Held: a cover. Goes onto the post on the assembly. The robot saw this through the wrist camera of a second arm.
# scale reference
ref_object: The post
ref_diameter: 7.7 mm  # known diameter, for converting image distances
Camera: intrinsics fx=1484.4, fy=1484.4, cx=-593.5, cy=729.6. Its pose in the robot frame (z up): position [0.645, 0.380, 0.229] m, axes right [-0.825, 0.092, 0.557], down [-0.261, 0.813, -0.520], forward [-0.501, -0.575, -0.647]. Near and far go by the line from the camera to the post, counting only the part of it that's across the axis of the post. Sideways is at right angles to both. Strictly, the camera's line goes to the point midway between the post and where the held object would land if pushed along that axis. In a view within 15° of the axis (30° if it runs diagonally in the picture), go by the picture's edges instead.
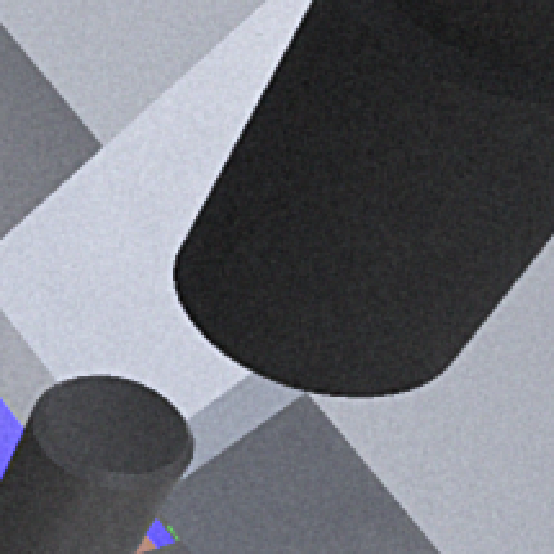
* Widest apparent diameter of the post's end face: 144 px
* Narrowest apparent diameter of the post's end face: 93 px
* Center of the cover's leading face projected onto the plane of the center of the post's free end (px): (284, 346)
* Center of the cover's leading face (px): (312, 301)
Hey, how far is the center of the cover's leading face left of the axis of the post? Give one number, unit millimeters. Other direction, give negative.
-5
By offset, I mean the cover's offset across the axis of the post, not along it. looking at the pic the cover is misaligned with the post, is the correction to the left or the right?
to the left
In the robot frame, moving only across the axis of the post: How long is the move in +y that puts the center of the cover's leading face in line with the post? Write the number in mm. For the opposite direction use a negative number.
4
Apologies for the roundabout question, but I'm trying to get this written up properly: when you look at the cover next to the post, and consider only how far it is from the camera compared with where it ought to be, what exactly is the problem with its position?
It's too far from the camera
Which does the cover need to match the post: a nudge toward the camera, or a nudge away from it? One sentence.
It needs a nudge toward the camera.
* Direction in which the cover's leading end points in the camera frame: [0.01, 0.53, 0.85]
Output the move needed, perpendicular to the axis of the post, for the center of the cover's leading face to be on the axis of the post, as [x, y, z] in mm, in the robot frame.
[8.2, 4.2, -6.0]
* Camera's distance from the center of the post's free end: 8.1 cm
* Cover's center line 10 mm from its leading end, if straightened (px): (427, 119)
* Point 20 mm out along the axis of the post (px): (321, 39)
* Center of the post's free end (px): (116, 423)
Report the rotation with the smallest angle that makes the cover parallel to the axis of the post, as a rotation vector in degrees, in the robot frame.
[1, 0, -1]
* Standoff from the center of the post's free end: 3 mm
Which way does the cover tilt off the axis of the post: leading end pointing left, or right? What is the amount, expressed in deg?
1° left
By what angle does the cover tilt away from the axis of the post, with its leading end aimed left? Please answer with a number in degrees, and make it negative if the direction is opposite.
1
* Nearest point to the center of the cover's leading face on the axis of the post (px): (140, 379)
